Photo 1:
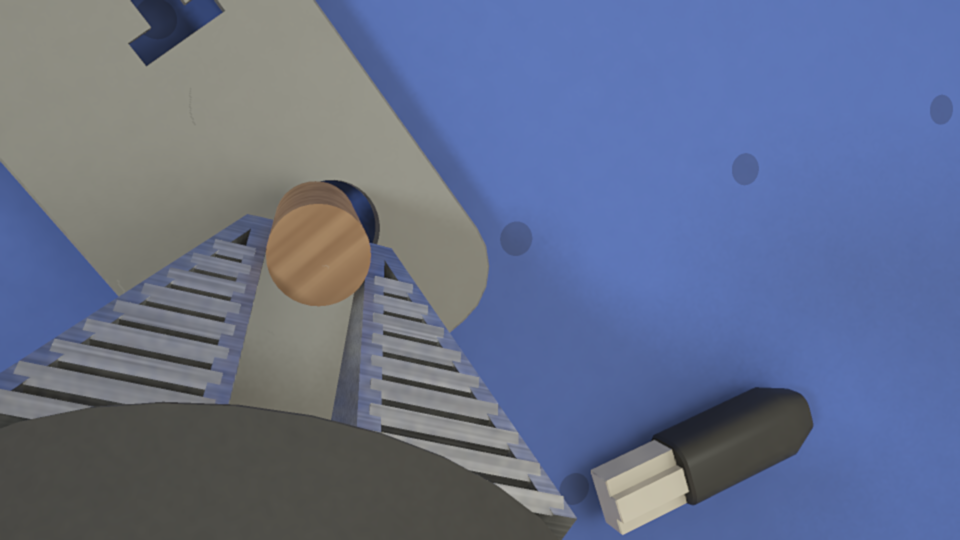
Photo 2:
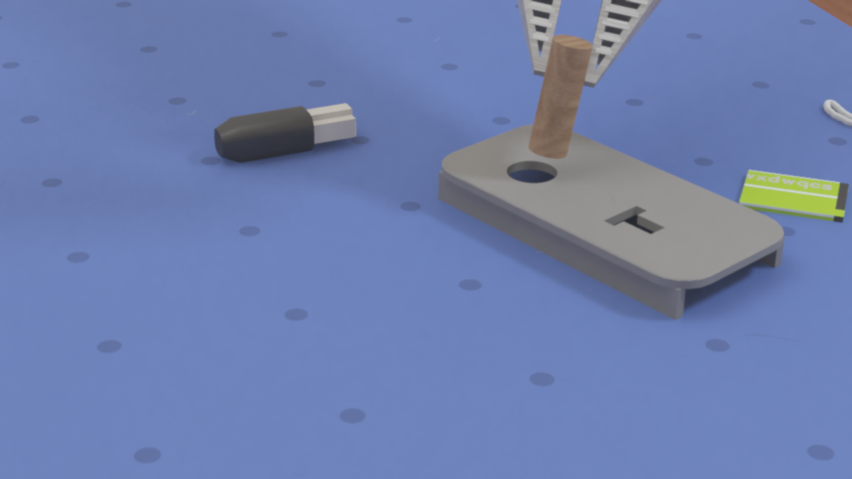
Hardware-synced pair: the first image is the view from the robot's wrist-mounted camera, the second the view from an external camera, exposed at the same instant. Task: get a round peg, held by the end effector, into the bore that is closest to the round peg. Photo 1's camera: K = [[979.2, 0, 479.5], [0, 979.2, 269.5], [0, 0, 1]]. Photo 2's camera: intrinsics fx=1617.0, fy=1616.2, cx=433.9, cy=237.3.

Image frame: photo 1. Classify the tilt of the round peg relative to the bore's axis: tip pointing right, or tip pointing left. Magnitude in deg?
right, 10°
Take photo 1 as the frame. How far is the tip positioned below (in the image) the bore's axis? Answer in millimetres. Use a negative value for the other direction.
-1.9
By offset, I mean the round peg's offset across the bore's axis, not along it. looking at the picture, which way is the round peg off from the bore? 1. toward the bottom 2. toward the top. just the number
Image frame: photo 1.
2
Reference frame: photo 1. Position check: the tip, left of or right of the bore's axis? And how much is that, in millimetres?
left, 4.2 mm
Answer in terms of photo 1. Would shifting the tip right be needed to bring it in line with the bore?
yes
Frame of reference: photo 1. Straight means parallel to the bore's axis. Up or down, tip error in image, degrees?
Up 2°
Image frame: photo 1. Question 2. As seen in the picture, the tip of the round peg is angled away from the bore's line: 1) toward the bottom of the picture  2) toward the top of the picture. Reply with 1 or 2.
2
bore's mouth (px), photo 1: (332, 228)
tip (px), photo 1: (315, 221)
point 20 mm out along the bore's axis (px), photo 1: (360, 239)
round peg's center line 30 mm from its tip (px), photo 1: (318, 249)
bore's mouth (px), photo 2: (531, 171)
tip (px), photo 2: (547, 150)
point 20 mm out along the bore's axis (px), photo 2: (534, 112)
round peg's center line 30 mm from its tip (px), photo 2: (569, 58)
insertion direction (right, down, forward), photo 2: [-0.02, 0.88, 0.48]
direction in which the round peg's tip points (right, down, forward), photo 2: [-0.18, 0.89, 0.41]
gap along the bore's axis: 8.0 mm
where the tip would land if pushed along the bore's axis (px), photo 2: (546, 174)
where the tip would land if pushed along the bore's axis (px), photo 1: (306, 217)
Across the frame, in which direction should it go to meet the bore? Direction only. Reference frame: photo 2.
left
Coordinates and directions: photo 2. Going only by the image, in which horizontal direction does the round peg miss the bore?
Rightward
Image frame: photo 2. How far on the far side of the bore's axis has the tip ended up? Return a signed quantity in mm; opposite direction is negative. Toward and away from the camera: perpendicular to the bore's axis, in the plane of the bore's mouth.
-1.1
